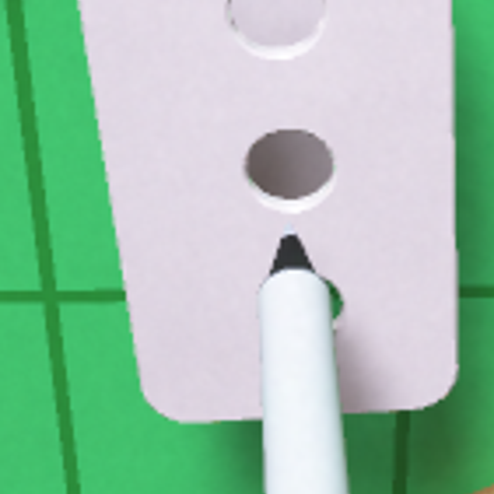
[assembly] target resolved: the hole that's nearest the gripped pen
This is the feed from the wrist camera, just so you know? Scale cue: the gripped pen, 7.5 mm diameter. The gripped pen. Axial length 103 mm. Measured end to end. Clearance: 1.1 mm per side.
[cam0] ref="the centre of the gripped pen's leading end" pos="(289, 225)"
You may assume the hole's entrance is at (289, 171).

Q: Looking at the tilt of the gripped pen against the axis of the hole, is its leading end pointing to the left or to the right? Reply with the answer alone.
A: Left

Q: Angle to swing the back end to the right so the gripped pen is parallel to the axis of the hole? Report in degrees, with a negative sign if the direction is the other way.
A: -2.0
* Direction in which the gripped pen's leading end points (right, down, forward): [-0.06, -0.64, 0.77]
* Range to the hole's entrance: 19.2 cm
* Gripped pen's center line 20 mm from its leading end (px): (296, 335)

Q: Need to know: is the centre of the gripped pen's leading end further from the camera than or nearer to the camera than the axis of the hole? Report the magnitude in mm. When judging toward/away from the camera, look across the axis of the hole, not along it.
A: 3.5 mm further

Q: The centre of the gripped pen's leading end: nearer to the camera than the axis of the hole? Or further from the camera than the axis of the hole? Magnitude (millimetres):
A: 3.5 mm further
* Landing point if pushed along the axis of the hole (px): (288, 198)
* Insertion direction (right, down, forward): [-0.02, -0.63, 0.78]

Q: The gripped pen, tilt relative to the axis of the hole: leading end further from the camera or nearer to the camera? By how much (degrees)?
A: 0.5° nearer
